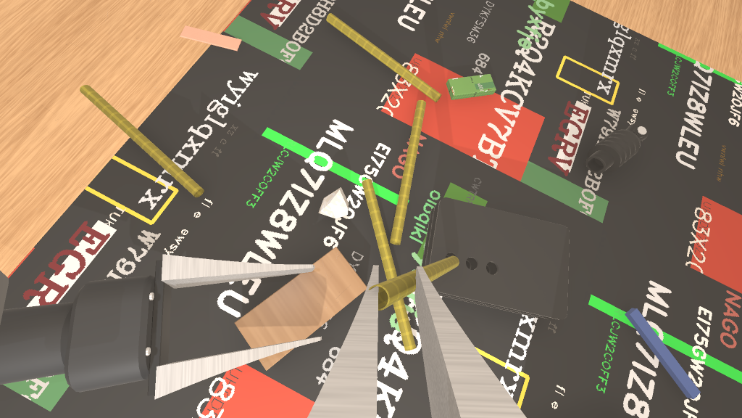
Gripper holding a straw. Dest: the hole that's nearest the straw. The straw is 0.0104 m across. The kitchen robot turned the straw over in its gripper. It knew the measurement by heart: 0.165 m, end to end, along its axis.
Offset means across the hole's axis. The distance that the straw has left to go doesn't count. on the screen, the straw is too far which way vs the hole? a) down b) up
a
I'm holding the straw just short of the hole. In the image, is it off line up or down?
down
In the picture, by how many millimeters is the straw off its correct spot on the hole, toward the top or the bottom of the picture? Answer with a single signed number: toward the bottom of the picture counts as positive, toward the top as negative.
+2.9 mm
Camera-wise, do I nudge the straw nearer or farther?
farther
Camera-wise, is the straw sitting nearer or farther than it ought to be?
nearer
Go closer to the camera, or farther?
Farther.
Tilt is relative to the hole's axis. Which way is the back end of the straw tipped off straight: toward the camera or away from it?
The back end is tipped toward the camera.
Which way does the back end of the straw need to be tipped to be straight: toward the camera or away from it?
The back end needs to be tipped away from the camera.
